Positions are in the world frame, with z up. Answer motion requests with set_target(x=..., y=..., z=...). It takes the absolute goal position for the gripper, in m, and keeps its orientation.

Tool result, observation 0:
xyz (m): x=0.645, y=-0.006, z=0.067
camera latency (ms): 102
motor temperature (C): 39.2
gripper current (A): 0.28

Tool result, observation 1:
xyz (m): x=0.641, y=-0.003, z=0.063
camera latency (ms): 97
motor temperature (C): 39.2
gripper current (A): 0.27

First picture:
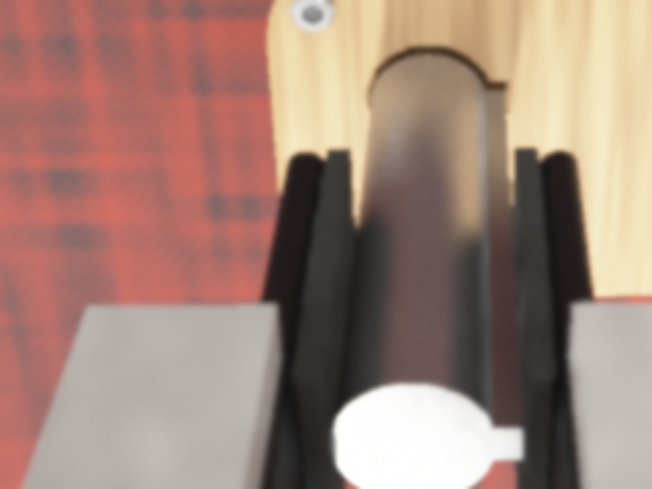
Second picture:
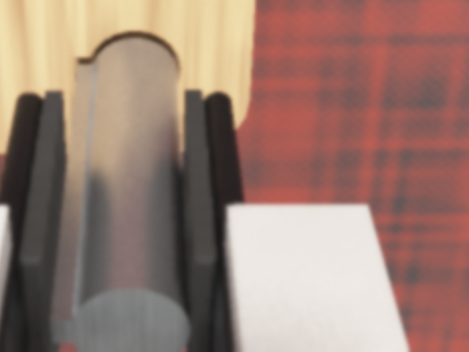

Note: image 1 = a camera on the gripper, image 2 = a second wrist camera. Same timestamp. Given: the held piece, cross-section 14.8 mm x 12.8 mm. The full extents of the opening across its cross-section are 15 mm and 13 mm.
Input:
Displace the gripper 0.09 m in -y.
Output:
set_target(x=0.641, y=-0.093, z=0.063)
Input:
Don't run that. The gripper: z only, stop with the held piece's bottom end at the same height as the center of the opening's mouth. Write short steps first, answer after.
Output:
Now at x=0.641, y=-0.003, z=0.063
Move by x=0.000, y=0.000, z=-0.001
x: 0.641 + 0.000 = 0.641
y: -0.003 + 0.000 = -0.003
z: 0.063 - 0.001 = 0.062
Answer: set_target(x=0.641, y=-0.003, z=0.062)
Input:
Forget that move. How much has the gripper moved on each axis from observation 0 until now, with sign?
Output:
x=-0.004, y=0.003, z=-0.004
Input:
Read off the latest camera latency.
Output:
97 ms
